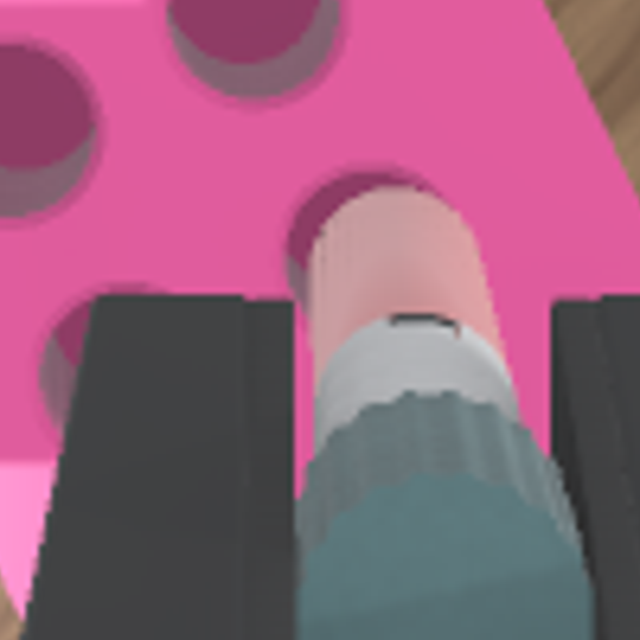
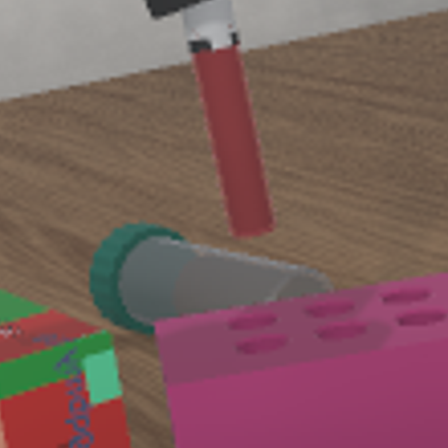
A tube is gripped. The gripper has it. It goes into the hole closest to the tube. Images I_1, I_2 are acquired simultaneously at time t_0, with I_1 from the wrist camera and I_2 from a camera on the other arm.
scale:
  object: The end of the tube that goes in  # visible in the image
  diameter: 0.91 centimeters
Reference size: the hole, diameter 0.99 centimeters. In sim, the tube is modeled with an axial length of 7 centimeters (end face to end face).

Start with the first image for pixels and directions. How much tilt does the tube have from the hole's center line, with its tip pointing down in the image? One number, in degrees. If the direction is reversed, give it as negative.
-4
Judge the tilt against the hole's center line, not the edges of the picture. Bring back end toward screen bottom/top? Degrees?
Toward screen top, 4°
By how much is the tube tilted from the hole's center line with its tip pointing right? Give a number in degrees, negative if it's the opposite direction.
1
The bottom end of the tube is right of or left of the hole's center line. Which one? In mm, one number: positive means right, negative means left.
0
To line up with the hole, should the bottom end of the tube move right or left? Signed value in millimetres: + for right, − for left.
0
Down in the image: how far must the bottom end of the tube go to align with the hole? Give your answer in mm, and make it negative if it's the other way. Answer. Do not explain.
2
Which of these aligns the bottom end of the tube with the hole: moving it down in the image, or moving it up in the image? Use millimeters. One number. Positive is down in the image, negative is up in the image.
2
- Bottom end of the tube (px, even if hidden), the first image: (395,270)
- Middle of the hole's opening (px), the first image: (370,259)
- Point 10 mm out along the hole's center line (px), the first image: (378,279)
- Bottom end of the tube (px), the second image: (253,232)
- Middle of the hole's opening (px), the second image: (261,343)
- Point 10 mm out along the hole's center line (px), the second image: (254,293)
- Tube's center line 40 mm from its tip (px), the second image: (208,15)
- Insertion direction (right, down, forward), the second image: [0.12, 0.94, 0.33]
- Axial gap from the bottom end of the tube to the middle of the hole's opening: 22 mm
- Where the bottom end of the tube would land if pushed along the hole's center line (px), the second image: (270,343)
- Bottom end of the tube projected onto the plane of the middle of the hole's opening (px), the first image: (375,227)
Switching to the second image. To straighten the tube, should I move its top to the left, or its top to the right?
Top to the right
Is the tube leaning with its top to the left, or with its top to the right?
Top to the left
